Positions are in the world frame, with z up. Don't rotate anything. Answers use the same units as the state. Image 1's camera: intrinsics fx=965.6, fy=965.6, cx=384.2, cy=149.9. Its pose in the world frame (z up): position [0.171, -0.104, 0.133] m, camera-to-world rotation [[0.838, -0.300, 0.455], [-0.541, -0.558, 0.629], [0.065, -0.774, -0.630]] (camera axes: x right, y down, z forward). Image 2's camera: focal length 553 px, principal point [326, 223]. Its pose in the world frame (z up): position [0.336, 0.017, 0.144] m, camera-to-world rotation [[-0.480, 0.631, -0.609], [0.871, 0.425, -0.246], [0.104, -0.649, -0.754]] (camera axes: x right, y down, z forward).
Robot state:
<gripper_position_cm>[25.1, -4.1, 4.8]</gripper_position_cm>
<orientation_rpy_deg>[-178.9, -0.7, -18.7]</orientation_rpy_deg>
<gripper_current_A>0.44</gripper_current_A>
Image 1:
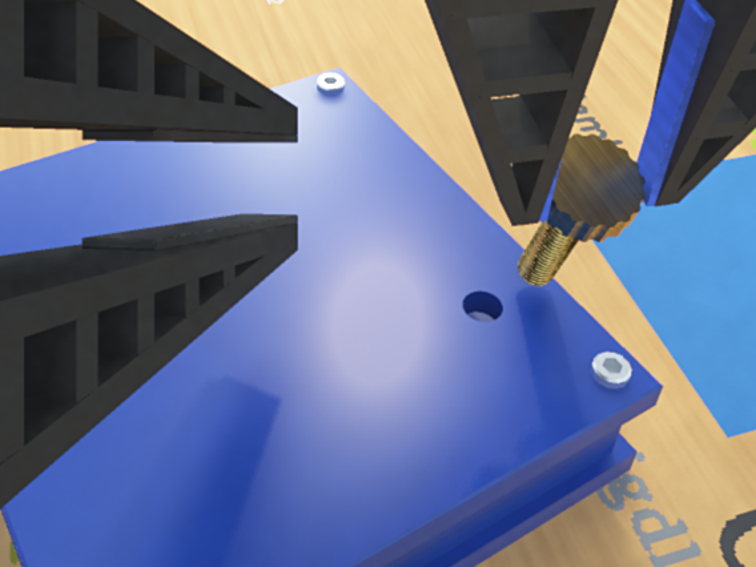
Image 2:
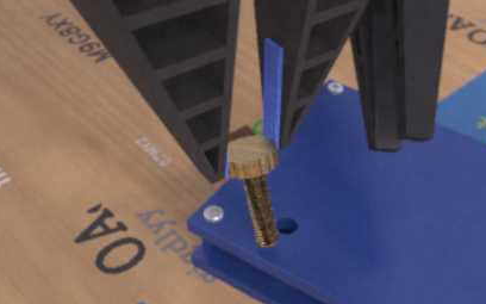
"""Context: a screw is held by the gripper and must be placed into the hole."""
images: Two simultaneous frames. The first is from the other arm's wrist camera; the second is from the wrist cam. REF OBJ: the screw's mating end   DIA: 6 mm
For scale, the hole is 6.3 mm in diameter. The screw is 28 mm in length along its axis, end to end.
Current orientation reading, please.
[-178.9, -0.7, -18.7]

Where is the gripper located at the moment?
[25.1, -4.1, 4.8]

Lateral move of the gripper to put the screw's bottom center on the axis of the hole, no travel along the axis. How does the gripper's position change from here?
[-1.0, 0.0, 0.0]
